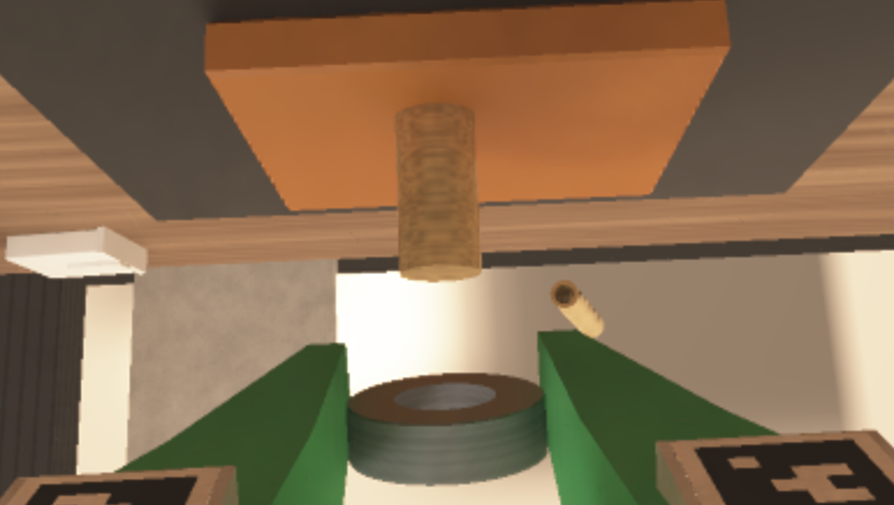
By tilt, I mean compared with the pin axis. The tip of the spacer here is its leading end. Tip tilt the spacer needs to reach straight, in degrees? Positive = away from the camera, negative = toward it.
+20°

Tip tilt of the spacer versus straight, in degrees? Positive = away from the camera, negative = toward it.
-20°

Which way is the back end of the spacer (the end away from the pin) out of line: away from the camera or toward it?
Away from the camera

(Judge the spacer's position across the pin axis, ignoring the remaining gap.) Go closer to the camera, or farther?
Farther.

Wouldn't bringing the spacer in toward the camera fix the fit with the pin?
No
